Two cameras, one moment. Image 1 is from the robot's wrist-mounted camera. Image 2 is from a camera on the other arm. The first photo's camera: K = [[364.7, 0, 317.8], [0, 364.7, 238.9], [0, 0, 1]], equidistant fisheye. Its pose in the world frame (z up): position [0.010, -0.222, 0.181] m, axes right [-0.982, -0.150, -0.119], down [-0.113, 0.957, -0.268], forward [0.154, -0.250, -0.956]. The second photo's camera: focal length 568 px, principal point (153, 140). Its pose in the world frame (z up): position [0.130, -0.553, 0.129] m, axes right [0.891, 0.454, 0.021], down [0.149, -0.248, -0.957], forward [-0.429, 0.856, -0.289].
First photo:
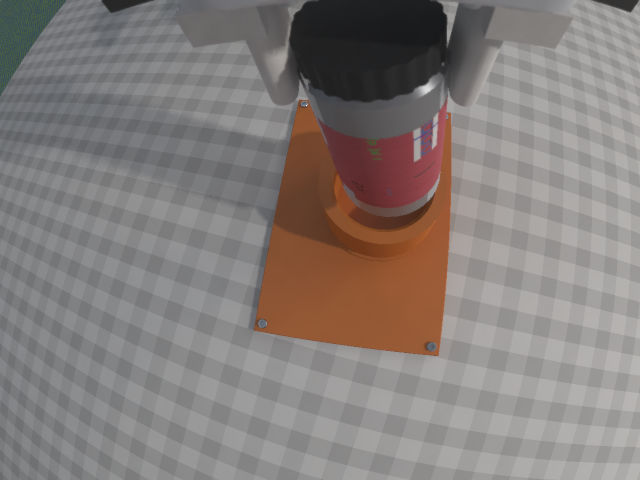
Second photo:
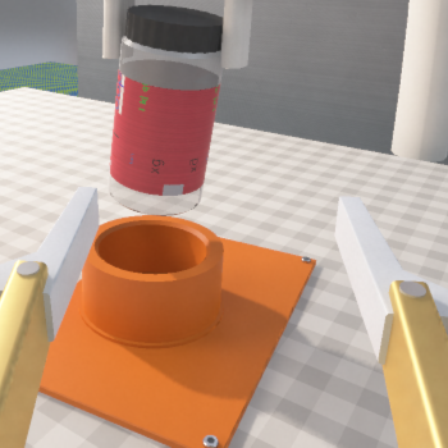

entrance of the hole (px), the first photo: (383, 180)
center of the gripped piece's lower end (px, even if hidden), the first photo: (390, 172)
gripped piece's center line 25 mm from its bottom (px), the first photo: (386, 145)
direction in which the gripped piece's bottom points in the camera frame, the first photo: [0.24, 0.32, 0.92]
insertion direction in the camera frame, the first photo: [0.12, 0.27, 0.96]
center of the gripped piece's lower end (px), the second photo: (154, 193)
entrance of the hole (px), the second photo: (152, 244)
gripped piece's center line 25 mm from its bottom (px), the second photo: (159, 150)
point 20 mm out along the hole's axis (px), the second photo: (153, 209)
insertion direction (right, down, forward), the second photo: [-0.02, 0.96, 0.29]
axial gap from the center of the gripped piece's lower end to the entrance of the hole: 2.56 cm
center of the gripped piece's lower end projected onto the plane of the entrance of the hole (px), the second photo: (153, 237)
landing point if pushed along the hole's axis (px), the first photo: (387, 192)
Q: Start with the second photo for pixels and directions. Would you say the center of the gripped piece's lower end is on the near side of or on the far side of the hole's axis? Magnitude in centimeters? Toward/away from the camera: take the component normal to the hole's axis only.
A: 0.76 cm to the far side
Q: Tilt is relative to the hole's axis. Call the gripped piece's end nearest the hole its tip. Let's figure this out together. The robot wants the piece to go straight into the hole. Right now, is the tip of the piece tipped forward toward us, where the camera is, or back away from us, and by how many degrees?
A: Back away from us, 5.7 degrees.
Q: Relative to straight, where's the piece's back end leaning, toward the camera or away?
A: It's leaning toward the camera.
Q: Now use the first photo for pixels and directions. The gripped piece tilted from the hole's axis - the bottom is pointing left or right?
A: right
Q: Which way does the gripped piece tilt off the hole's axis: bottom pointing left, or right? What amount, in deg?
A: 7.5° right
